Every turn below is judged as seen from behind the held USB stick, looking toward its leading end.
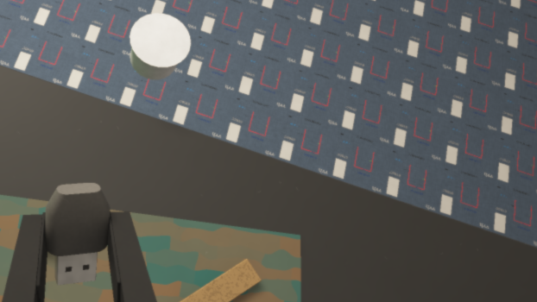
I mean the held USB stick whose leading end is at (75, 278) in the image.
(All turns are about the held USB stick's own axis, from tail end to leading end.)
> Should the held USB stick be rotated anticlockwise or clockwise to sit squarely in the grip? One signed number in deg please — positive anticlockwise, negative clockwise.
-11
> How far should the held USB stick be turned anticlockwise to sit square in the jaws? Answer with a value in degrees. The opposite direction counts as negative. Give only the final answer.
-11
